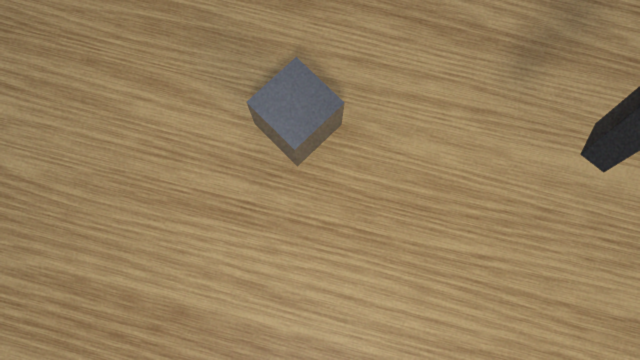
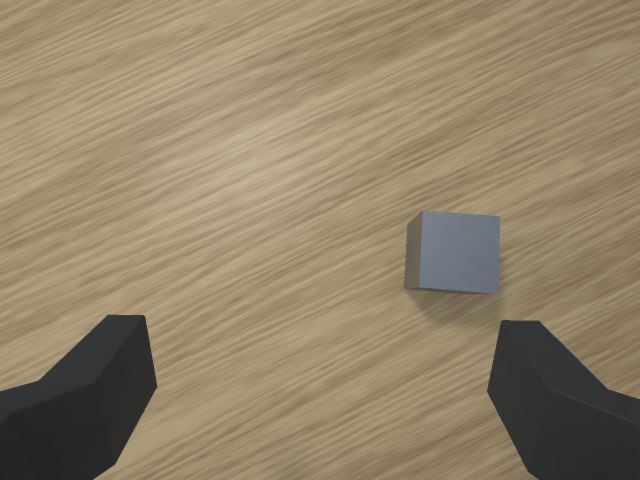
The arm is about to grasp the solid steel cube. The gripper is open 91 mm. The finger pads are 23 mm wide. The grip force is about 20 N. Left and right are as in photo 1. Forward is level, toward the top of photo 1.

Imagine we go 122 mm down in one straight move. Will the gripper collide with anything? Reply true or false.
true
